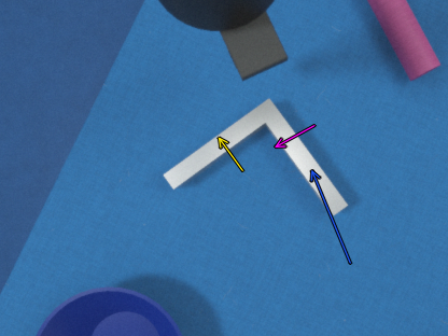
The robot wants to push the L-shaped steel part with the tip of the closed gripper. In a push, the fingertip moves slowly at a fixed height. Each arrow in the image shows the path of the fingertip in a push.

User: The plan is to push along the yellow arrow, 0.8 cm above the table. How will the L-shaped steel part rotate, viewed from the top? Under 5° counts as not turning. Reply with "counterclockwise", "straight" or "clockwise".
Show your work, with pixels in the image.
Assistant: The push goes from (242, 170) to (219, 138).
In the image, it goes mostly up.
The center of mass is at (261, 153).
The push's line passes left of the center of mass.
Pushing up, left of the center of mass, turns it clockwise.
Answer: clockwise
